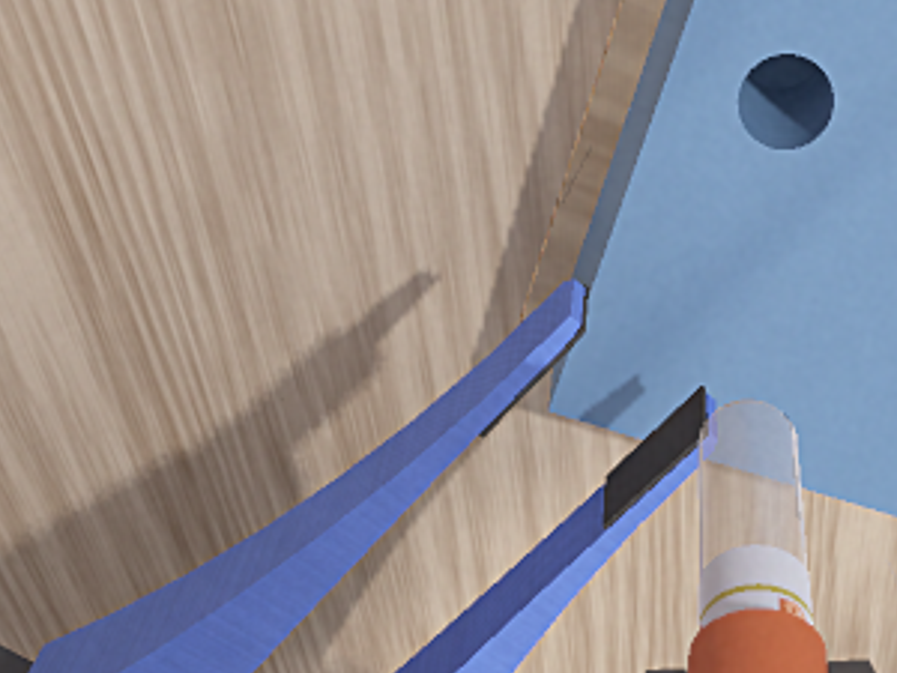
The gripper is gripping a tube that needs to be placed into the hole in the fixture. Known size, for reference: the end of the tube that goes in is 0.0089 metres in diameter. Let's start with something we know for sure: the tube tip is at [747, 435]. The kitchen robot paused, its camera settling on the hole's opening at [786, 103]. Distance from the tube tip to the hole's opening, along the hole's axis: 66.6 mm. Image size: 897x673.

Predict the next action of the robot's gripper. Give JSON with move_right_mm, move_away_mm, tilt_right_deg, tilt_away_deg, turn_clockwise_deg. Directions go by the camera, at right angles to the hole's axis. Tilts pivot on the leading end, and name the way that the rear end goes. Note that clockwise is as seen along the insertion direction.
{"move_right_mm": 6.7, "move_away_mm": 0.9, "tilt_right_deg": 0, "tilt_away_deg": 0, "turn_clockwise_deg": 0}
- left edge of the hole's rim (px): [737, 107]
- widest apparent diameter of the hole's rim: 97 px
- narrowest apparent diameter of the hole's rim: 95 px
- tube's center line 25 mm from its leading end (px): [756, 635]
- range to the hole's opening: 17.9 cm
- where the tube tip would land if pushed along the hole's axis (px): [731, 101]
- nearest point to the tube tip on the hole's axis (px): [822, 437]
